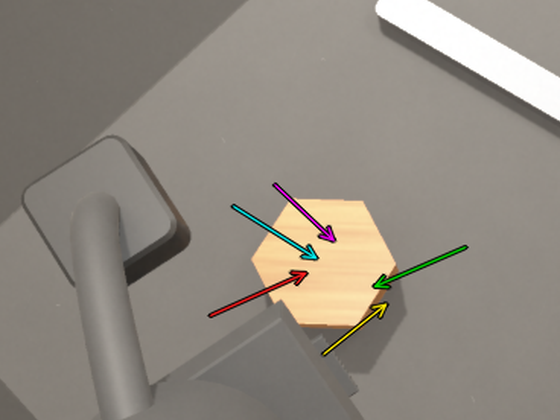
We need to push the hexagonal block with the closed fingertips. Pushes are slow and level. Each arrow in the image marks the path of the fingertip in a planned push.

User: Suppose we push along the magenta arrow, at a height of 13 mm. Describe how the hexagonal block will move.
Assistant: It slides, and turns clockwise by about 20° (seen from above).
